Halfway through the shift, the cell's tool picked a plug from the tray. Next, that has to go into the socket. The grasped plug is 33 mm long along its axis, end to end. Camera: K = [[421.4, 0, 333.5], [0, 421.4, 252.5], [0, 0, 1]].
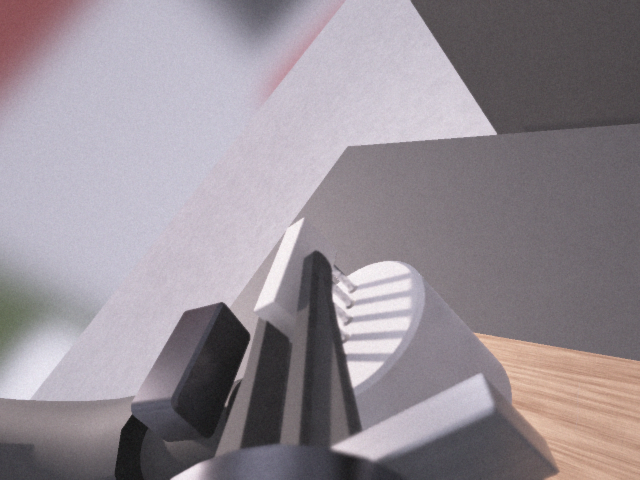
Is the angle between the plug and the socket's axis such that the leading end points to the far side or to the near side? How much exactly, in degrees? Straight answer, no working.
0°
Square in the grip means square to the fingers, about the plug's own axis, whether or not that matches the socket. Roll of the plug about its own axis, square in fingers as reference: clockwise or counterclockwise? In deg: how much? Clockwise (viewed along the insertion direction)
Clockwise, 12°
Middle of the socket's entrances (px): [347, 320]
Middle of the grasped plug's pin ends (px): [346, 318]
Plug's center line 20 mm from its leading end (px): [308, 284]
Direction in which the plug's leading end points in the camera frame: [0.65, 0.64, 0.41]
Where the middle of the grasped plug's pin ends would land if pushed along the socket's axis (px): [347, 320]
